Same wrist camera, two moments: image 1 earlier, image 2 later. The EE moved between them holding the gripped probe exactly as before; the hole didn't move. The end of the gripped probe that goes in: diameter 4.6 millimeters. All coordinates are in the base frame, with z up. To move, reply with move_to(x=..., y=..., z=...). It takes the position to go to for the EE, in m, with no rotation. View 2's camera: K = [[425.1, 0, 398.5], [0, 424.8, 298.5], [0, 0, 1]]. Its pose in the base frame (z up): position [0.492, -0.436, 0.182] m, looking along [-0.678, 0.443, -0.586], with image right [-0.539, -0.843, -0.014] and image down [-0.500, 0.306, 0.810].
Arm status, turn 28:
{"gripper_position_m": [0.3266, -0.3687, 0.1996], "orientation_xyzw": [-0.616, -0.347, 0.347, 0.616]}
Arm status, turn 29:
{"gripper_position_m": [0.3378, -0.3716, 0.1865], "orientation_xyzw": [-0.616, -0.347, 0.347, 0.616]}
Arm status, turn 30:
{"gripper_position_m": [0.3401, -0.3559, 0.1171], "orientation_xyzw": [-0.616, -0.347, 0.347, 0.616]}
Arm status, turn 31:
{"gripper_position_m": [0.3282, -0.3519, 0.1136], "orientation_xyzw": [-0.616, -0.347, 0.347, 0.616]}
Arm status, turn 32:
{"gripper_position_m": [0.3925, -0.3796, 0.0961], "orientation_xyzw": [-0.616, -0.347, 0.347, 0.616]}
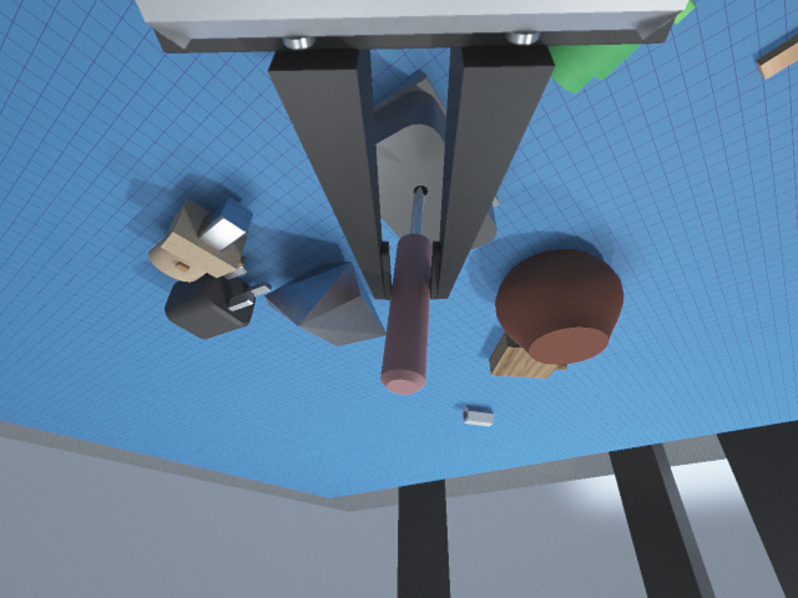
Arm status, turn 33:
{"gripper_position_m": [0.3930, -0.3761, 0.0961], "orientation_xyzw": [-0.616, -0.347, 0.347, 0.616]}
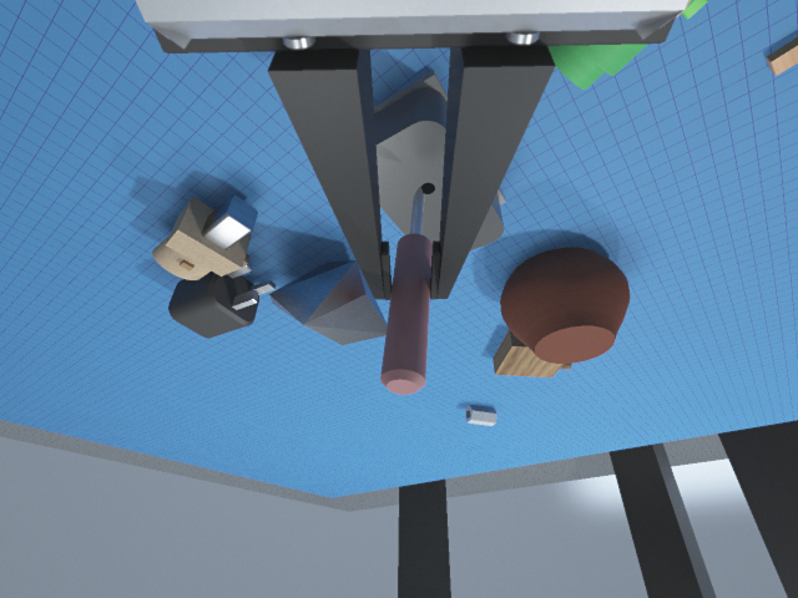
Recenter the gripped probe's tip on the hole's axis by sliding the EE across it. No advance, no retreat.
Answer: move_to(x=0.3830, y=-0.3746, z=0.0961)
